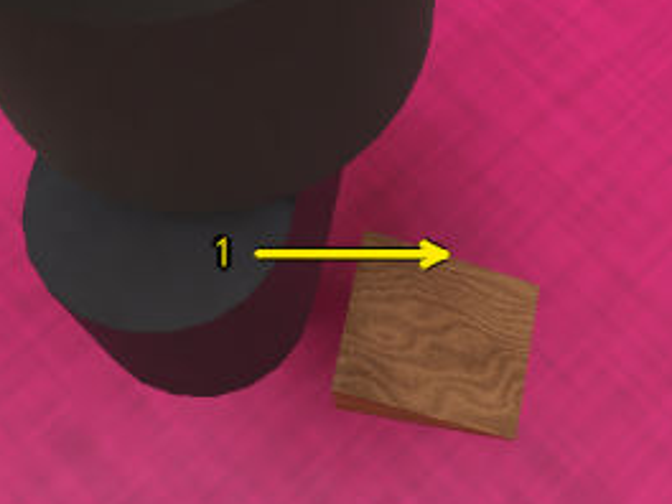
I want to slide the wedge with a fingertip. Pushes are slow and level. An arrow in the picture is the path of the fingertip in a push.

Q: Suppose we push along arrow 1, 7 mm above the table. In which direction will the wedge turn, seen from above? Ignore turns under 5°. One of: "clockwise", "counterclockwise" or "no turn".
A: clockwise
